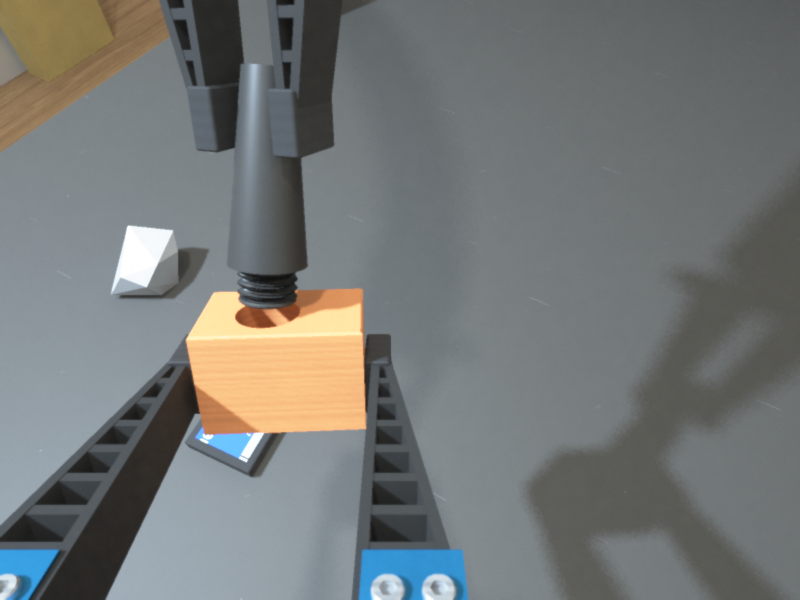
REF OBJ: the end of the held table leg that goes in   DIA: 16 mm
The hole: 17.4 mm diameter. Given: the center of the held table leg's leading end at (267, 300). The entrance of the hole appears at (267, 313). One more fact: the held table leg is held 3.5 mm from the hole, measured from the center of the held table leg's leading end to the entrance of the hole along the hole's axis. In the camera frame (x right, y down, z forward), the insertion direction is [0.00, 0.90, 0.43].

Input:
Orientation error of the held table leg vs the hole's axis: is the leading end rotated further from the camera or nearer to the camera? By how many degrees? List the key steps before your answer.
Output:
If it were straight, the held table leg would be seen about 66° from end-on
It's seen about 72° from end-on
Its back end leans 72 - 66 = 6° further from the camera, so its leading end points nearer to the camera
=> Nearer, 6°
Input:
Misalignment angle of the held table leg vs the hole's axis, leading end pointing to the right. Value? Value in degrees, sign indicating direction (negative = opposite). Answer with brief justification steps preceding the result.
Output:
Leading end at (267, 300)
50 mm back along its center line: (268, 105)
If it were straight, that would be at (245, 105)
The difference has a component of 23.5 px to the right
At about 4.32 px/mm, that's 23.5 / 4.32 = 5.4 mm
Its back end leans asin(5.4 / 50) = 6° that way, so its leading end points to the left
=> -6
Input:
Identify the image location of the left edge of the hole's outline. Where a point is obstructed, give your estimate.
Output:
(234, 317)
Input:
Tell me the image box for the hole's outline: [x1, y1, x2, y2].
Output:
[234, 299, 300, 328]
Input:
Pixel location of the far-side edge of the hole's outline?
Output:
(266, 300)
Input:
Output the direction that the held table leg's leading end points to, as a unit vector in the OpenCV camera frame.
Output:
[-0.08, 0.95, 0.30]
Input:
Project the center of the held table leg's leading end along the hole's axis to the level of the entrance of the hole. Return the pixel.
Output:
(269, 312)
